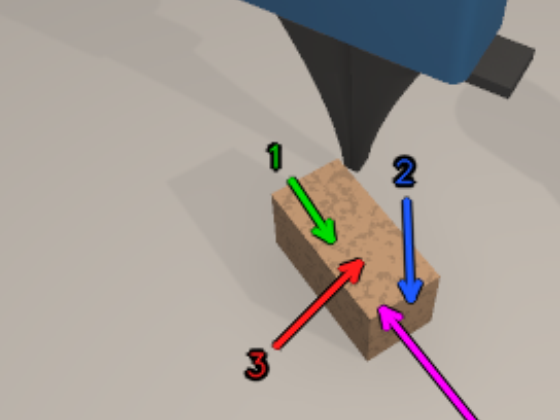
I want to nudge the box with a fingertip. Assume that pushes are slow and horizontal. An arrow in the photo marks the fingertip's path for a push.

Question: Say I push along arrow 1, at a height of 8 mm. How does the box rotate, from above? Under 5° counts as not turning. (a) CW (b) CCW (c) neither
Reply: c
